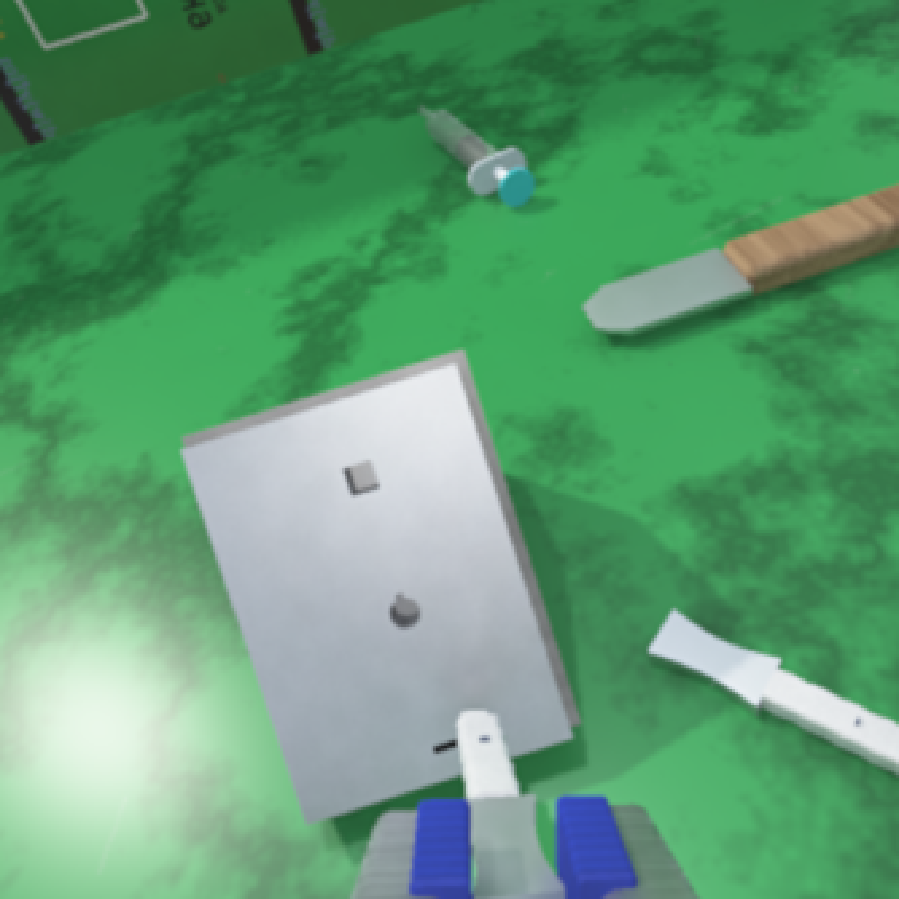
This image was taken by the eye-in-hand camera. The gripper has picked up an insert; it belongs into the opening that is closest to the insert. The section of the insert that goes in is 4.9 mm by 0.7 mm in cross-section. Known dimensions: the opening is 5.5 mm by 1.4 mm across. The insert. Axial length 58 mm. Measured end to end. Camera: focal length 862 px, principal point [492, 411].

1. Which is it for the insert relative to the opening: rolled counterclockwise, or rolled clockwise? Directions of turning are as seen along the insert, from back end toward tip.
Clockwise
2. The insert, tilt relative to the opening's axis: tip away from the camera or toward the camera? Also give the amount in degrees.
0°
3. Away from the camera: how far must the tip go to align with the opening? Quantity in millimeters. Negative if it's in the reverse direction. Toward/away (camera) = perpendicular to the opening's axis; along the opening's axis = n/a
+7
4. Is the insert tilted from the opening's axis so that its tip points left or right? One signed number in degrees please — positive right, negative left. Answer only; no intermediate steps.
-4
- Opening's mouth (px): [447, 745]
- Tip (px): [474, 712]
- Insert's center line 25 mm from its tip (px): [489, 777]
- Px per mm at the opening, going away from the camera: 5.4
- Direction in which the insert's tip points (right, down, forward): [-0.11, -0.04, 0.99]
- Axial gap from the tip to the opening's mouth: 2 mm
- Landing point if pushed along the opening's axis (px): [473, 707]
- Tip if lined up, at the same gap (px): [447, 751]
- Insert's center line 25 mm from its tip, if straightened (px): [477, 776]
